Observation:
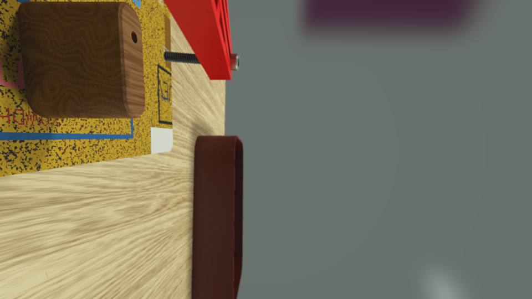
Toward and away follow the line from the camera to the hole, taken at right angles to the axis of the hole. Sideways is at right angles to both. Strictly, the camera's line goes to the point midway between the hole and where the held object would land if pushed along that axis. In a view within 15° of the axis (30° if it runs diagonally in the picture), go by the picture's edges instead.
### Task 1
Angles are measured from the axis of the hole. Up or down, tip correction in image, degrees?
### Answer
Down 4°
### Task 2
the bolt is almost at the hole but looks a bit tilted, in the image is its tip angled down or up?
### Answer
its tip is angled up.
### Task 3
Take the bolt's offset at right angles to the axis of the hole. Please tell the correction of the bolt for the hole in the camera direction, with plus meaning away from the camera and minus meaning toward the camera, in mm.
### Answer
+6.1 mm
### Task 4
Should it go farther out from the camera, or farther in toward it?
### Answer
Farther out from the camera, 6.1 mm.
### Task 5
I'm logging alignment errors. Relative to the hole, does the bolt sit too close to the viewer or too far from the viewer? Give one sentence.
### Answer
It sits too close to the viewer.
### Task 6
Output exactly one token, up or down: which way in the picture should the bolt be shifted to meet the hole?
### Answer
up
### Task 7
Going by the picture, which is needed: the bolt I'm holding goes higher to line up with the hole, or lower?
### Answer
higher
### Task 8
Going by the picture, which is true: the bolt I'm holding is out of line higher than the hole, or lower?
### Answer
lower
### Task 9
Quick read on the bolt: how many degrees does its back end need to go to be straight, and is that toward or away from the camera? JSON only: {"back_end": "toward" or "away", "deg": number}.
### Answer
{"back_end": "away", "deg": 7}
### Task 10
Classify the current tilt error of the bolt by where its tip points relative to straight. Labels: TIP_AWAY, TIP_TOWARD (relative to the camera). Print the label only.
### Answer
TIP_AWAY
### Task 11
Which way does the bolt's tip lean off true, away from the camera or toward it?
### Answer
Away
